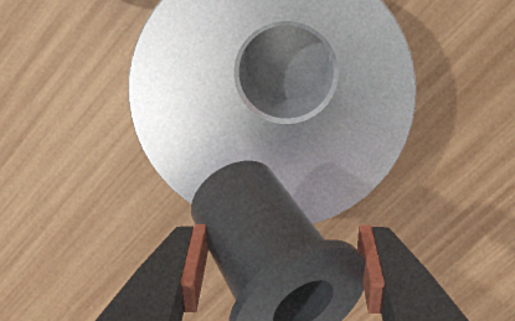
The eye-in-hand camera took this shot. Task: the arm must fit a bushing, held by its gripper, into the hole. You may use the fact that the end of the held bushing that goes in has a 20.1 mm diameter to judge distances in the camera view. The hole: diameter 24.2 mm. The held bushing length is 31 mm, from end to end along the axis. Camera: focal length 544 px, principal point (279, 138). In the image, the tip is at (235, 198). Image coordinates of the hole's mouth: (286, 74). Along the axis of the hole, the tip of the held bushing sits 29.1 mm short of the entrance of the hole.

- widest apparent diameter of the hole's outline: 95 px
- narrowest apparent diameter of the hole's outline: 93 px
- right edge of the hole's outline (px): (333, 81)
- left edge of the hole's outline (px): (238, 66)
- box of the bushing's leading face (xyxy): [190, 160, 276, 233]
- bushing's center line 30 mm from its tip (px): (302, 303)
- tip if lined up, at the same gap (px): (284, 105)
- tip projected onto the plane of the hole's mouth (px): (245, 151)
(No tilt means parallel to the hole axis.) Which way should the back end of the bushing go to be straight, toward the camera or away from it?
Toward the camera, by 13.6°.
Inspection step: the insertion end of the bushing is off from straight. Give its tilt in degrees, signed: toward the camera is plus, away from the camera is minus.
13.6°
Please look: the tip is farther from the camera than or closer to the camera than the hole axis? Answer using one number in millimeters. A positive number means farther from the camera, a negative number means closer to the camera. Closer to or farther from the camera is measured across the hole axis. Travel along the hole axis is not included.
22
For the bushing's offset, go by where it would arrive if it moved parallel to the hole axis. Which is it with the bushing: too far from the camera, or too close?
Too far from the camera, 22 mm.
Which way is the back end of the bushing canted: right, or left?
It's canted right.
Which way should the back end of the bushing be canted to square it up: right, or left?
It should be canted left.
